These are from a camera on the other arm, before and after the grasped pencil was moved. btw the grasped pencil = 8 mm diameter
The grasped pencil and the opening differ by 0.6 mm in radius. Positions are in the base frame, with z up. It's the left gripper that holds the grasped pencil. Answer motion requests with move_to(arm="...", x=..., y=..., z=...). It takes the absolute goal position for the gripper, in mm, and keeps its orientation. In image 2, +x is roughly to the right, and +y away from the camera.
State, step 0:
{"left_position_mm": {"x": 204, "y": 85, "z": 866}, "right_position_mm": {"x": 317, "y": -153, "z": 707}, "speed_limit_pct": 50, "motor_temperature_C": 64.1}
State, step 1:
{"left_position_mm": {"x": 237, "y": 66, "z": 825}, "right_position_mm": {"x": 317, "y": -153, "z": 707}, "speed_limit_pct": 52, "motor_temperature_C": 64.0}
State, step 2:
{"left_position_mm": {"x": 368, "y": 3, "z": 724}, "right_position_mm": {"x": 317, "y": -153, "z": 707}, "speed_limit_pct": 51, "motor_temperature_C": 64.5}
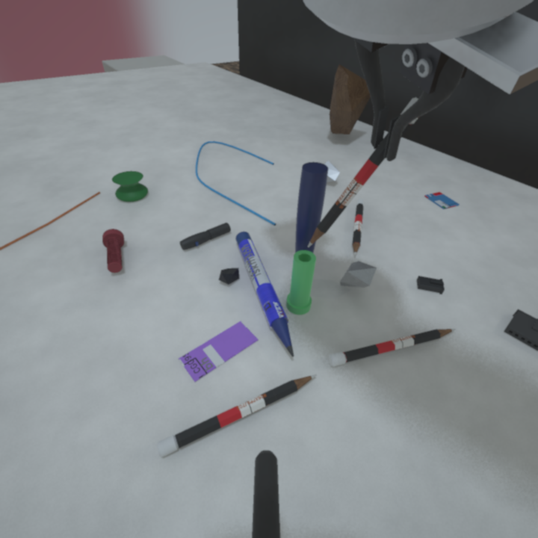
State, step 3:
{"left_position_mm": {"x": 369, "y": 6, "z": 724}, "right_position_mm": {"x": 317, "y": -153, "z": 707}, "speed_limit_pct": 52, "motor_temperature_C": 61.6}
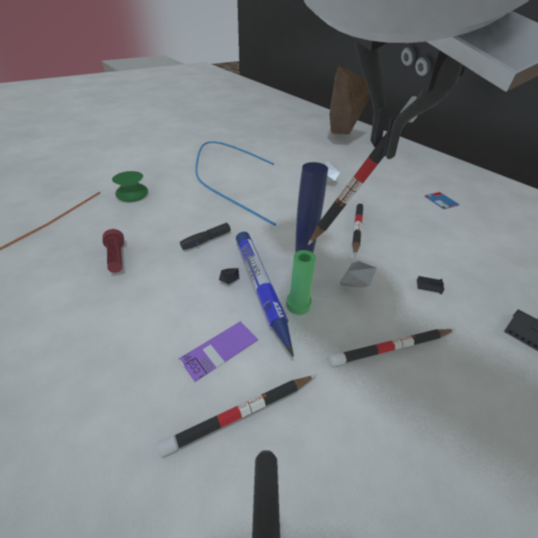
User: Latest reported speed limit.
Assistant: 52%
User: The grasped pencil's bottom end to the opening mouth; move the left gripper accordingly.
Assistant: move_to(arm="left", x=368, y=5, z=713)
